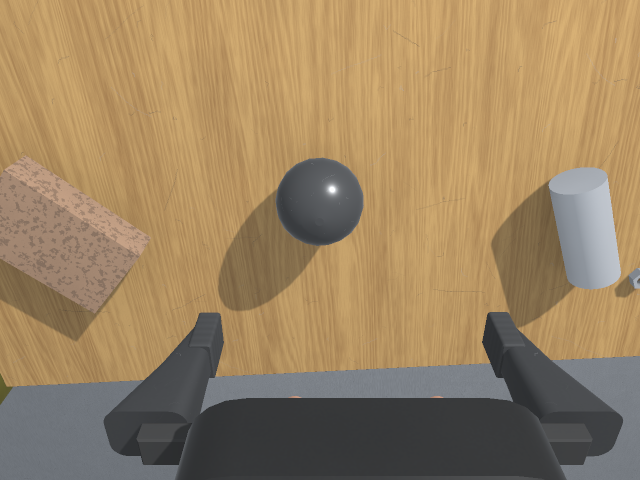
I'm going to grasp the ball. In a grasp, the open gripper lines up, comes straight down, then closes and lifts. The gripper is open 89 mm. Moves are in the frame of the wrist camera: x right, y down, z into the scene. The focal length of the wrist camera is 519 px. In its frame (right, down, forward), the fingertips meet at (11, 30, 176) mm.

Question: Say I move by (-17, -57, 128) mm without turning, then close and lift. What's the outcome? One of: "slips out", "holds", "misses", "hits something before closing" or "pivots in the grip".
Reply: holds

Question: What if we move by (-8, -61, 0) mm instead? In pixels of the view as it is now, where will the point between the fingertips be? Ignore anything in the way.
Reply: (329, 148)

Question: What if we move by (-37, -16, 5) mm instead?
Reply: (247, 278)

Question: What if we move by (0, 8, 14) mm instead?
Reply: (350, 342)

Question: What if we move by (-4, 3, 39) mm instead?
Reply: (338, 318)
